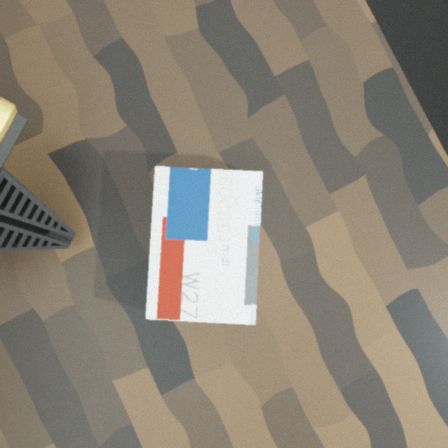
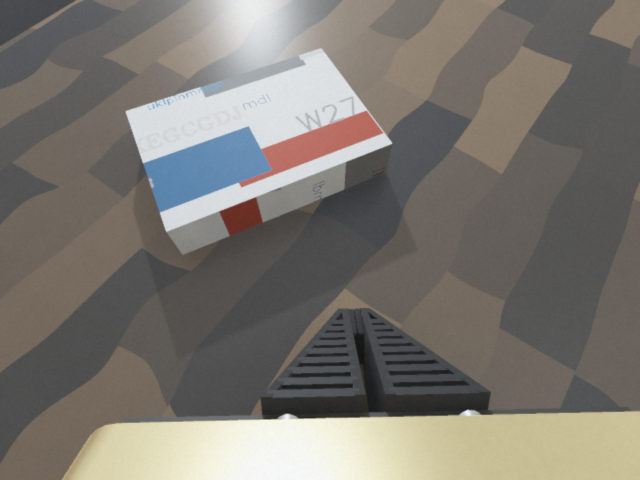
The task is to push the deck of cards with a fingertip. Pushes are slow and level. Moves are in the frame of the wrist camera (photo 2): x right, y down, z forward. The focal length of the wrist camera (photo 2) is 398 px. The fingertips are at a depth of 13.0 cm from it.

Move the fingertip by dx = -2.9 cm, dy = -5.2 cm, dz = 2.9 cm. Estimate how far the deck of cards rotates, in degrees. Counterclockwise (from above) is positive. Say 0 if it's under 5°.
0

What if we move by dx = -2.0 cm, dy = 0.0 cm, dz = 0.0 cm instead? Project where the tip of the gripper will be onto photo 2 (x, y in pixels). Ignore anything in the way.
(291, 322)
